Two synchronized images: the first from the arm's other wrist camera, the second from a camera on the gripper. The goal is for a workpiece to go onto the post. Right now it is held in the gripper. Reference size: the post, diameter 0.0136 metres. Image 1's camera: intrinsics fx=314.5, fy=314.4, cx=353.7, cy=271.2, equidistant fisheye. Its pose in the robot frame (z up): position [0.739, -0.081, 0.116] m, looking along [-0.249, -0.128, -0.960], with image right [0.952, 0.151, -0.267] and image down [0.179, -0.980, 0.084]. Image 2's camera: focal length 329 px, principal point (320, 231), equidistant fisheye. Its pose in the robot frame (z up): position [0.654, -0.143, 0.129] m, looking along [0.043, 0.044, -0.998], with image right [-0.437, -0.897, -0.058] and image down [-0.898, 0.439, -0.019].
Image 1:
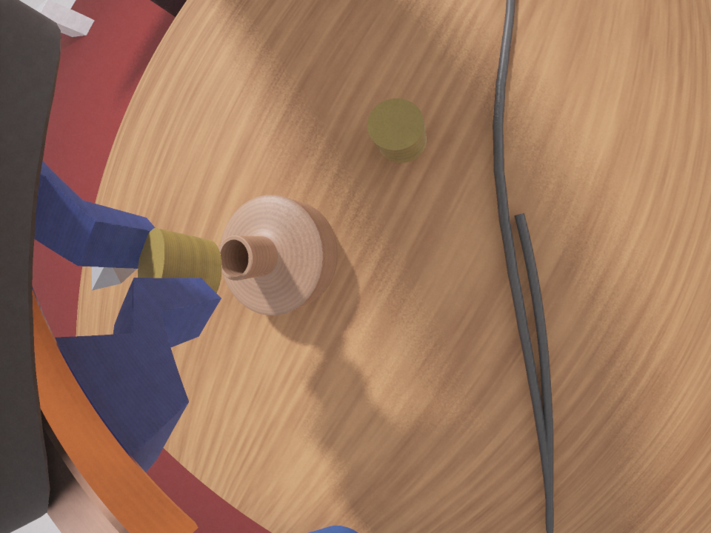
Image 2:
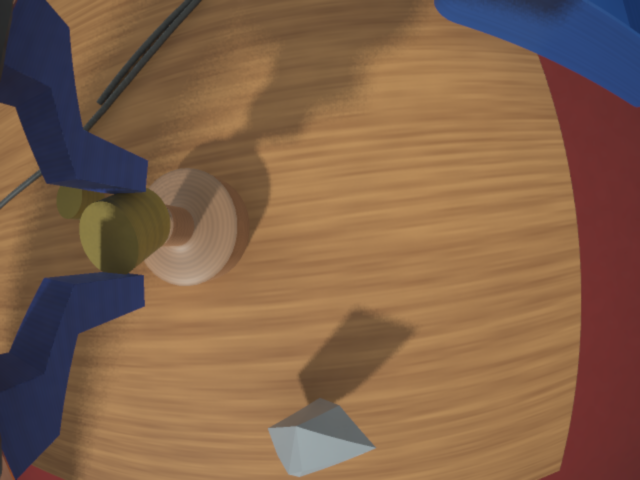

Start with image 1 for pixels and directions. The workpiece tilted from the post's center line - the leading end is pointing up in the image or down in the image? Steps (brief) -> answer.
Leading end at (204, 273)
10 mm back along its center line: (171, 268)
If it were straight, that would be at (177, 276)
The difference has a component of 8.8 px up in the image
At about 4.04 px/mm, that's 8.8 / 4.04 = 2.2 mm
Its rear end leans asin(2.2 / 10) = 13° that way, so its leading end points down in the image
=> down
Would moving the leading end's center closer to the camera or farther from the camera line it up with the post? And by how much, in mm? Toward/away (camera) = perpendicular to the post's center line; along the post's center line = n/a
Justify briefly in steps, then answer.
Image 1: leading end at (204, 273), post at (233, 258)
Image 2: leading end at (142, 219), post at (154, 224)
Let g be the gap along the axis, d the offset away from image 1's camera, and s the offset downward in image 1
s ≈ 3.4 mm
In image 1 it looks 8.6 mm out along the axis: 0.61 g + 0.79 d - 0.02 s = 8.6
In image 2 it looks 3.6 mm out along the axis: 0.54 g - 0.59 d - 0.61 s = 3.6
Solving: g = 12.2 mm, d = 1.6 mm
=> closer, 1.6 mm
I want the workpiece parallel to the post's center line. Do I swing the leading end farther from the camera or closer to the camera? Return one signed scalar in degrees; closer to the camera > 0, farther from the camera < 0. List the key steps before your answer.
Leading end at (204, 273)
10 mm back along its center line: (171, 268)
If it were straight, that would be at (177, 276)
The difference has a component of 6.8 px farther from the camera
At about 2.54 px/mm, that's 6.8 / 2.54 = 2.7 mm
Its rear end leans asin(2.7 / 10) = 16° that way, so its leading end points closer to the camera
=> -16
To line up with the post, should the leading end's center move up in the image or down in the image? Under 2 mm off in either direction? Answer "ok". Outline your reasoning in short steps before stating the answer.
Leading end at (204, 273), post at (233, 258)
Gap along the axis ≈ 12.2 mm
Pushed straight on, it lands at (230, 269)
Its miss has a component of 11.2 px down in the image
Scale that way ≈ 3.33 px/mm
Offset = 11.2 / 3.33 = 3.4 mm
=> up
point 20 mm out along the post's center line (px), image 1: (186, 262)
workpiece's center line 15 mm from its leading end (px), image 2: (110, 238)
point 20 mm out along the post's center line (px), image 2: (115, 221)
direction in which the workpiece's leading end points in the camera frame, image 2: [0.05, -0.32, 0.94]
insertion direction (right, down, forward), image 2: [0.06, 0.02, 1.00]
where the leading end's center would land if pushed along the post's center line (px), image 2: (164, 221)
